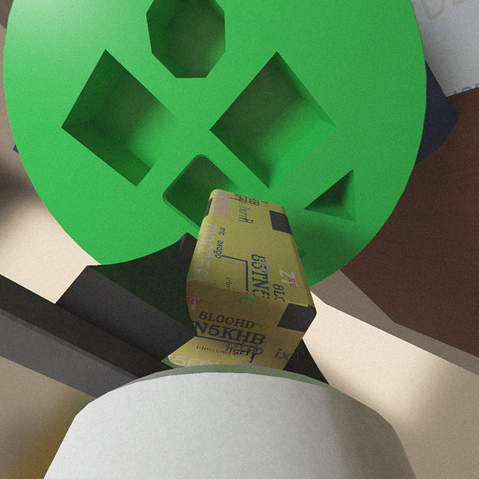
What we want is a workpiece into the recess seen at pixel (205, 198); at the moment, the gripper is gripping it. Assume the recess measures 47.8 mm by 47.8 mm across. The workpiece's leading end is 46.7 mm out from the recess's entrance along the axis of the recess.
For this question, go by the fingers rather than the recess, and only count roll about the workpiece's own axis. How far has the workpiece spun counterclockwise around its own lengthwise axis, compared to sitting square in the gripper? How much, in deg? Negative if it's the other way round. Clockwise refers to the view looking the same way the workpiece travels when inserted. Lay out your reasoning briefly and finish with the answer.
Across its tip, its midline runs from (205, 221) to (273, 237)
Square in the fingers, that would run from (213, 206) to (264, 250)
So it's rolled about 29° counterclockwise
Final answer: 29
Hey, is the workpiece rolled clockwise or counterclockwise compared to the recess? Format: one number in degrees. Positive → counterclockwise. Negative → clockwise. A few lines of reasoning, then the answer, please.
Across its tip, its midline runs from (205, 221) to (273, 237)
Matched to the recess, that would run from (213, 206) to (264, 250)
So it's rolled about 29° counterclockwise
Final answer: 29
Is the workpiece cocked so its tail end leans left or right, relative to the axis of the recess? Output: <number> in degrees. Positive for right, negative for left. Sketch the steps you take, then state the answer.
Tip at (240, 229)
50 mm back along its center line: (238, 285)
If it were straight, that would be at (238, 285)
The difference has a component of 0.2 px right
At about 2.23 px/mm, that's 0.2 / 2.23 = 0.1 mm
Its tail end leans asin(0.1 / 50) = 0° that way
Final answer: 0
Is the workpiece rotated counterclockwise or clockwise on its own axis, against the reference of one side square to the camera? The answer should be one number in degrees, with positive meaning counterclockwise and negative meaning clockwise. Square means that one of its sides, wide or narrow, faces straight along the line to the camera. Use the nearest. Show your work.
Across its tip, its midline runs from (205, 221) to (273, 237)
Square to the camera, that would run from (204, 228) to (275, 230)
So it's rolled about 14° clockwise
Final answer: -14
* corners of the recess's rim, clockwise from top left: (201, 153), (249, 197), (208, 235), (161, 198)
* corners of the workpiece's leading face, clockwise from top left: (213, 188), (286, 207), (263, 264), (198, 249)
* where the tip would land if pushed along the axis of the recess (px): (241, 199)
